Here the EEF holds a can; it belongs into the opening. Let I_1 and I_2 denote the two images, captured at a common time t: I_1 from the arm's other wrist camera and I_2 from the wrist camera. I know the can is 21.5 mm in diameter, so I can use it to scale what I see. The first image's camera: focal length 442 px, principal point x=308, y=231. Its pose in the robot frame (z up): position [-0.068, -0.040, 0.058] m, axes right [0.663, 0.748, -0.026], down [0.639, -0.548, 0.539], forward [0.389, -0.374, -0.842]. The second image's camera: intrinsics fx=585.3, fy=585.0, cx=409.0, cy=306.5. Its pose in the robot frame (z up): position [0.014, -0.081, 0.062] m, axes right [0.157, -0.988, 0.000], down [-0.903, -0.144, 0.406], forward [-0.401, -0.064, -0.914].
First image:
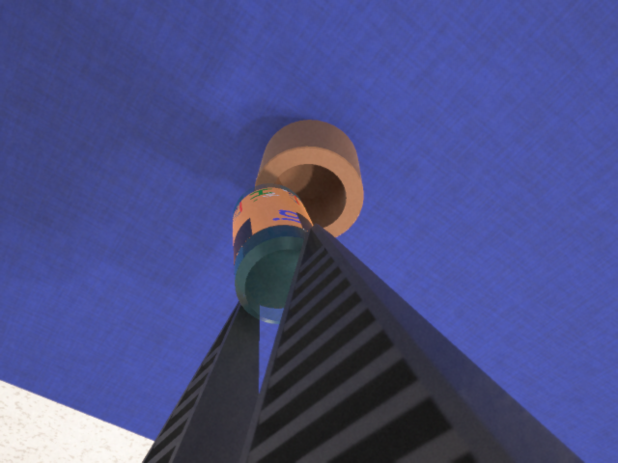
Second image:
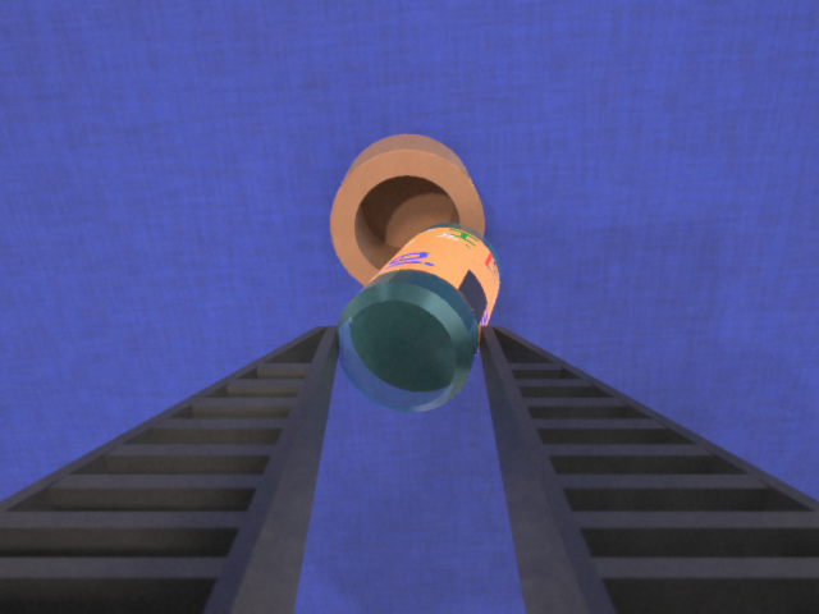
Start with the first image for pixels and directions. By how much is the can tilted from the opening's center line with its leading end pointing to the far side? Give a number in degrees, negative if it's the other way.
11

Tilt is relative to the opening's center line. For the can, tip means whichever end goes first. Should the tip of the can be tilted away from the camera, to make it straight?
No

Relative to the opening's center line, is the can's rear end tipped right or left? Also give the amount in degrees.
right, 10 degrees

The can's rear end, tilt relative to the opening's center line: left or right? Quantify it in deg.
right, 10 degrees

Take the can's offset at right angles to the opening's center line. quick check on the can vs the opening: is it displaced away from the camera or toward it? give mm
away from the camera, 4.3 mm

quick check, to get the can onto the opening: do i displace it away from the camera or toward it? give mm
toward the camera, 4.3 mm
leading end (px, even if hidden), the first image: x=268, y=215
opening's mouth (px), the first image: x=308, y=198
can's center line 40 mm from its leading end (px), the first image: x=284, y=280
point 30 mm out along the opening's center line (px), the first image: x=305, y=255
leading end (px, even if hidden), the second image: x=452, y=270
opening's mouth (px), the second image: x=407, y=228
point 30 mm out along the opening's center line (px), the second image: x=406, y=278
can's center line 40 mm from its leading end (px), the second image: x=403, y=347
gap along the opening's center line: 6.1 mm
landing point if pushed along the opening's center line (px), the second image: x=450, y=260
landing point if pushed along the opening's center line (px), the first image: x=270, y=205

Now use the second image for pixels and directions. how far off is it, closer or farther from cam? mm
farther, 8.4 mm

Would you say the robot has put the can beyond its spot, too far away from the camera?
Yes
